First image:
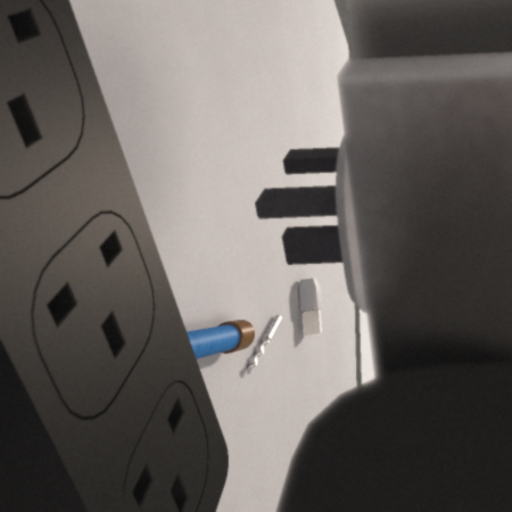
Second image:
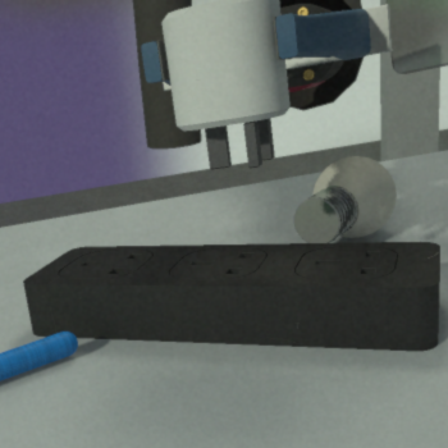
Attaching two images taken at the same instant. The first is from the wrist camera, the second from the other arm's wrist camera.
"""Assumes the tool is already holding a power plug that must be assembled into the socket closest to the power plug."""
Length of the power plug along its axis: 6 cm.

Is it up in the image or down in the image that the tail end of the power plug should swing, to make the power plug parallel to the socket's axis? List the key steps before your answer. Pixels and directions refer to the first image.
Tip at (280, 218)
10 mm back along its center line: (323, 216)
If it were straight, that would be at (323, 212)
The difference has a component of 3.6 px down in the image
At about 4.31 px/mm, that's 3.6 / 4.31 = 0.8 mm
Its tail end leans asin(0.8 / 10) = 5° that way, so its tip points up in the image
Final answer: Up
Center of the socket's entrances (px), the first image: (103, 308)
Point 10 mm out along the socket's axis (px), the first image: (146, 303)
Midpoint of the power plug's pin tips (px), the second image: (239, 165)
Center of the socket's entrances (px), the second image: (218, 262)
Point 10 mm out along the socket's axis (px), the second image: (216, 240)
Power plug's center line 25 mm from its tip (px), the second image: (231, 101)
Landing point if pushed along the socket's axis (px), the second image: (246, 267)
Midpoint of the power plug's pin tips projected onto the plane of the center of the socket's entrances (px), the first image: (96, 241)
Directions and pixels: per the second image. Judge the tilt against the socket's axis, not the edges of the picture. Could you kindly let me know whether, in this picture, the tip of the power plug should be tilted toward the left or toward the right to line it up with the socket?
The tip should be tilted toward the left.
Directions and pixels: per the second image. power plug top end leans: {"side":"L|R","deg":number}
{"side":"L","deg":3}
